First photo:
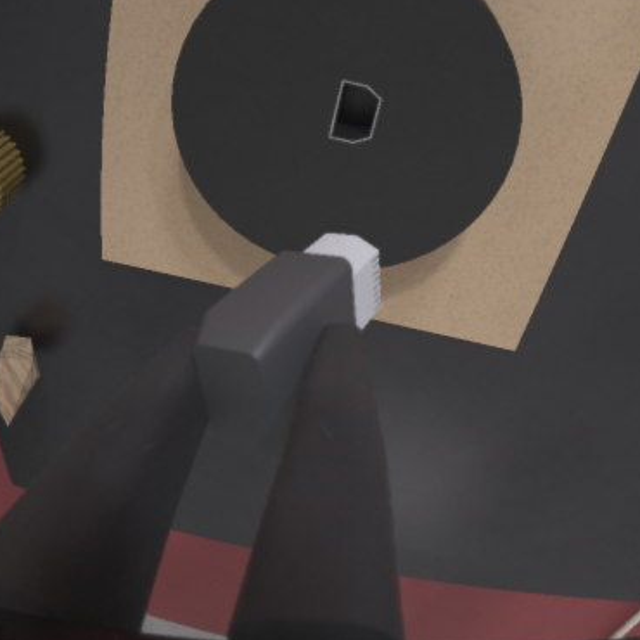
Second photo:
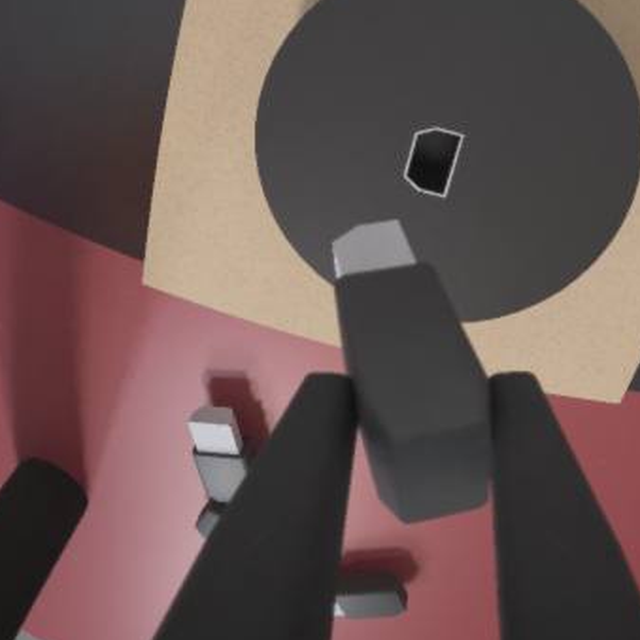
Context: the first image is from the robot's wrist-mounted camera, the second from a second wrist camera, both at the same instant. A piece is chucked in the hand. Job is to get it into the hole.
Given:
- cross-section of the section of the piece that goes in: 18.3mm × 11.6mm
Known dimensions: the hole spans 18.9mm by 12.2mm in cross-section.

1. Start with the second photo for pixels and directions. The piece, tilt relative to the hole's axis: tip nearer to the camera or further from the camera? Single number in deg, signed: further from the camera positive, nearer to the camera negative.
-5
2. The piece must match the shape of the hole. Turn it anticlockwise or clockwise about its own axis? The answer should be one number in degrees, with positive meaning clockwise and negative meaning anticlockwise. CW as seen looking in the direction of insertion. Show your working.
Across its tip, its midline runs from (335, 271) to (399, 261)
Matched to the hole, that would run from (336, 263) to (398, 269)
So it's rolled about 17° anticlockwise
=> 17
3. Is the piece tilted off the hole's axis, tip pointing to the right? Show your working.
Tip at (367, 266)
30 mm back along its center line: (408, 383)
If it were straight, that would be at (343, 366)
The difference has a component of 66.7 px to the right
At about 7.18 px/mm, that's 66.7 / 7.18 = 9.3 mm
Its rear end leans asin(9.3 / 30) = 18° that way, so its tip points to the left
=> No
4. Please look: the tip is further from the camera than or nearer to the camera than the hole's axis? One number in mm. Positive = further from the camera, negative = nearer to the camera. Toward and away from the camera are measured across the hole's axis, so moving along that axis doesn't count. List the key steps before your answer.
The second photo: tip at (367, 266), hole at (432, 160)
The first photo: tip at (354, 275), hole at (355, 113)
Let g be the gap along the axis, d the offset away from the second photo's camera, and s the offset to the right in the second photo
s ≈ -9.9 mm
In the second photo it looks 20.0 mm out along the axis: 0.34 g + 0.94 d + 0.07 s = 20.0
In the first photo it looks 32.0 mm out along the axis: 0.33 g - 0.92 d + 0.19 s = 32.0
Solving: g = 81.7 mm, d = -7.5 mm
=> -7.5
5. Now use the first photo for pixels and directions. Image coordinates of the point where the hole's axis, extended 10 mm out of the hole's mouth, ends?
(352, 124)
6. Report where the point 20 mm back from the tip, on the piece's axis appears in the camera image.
(312, 318)
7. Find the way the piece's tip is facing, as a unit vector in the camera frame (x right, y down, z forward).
[0.26, -0.49, 0.83]
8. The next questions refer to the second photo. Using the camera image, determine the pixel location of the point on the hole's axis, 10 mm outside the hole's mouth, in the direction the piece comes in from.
(430, 172)
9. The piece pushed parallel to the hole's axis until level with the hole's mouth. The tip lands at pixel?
(402, 131)
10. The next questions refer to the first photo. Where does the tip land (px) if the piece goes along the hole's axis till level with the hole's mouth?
(383, 139)
